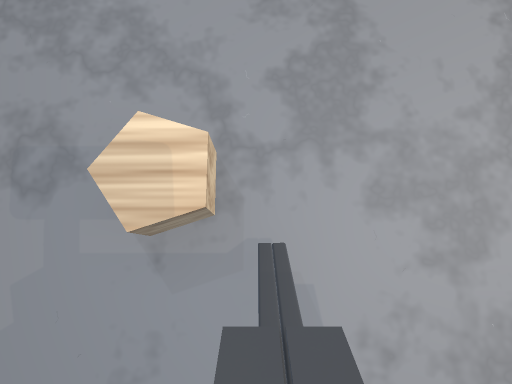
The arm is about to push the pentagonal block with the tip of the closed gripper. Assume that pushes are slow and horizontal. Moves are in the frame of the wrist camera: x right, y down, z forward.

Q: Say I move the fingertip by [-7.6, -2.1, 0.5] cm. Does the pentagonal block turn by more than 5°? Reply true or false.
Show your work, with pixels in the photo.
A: The push goes from [271, 252] to [132, 211].
In the photo, it goes mostly left.
The center of mass is at [163, 176].
The push's line passes below the center of mass.
Pushing left, below the center of mass, turns it clockwise.
Answer: true

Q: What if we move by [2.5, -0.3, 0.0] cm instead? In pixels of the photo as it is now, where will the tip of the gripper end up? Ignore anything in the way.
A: [319, 247]

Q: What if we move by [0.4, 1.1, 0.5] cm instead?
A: [278, 270]
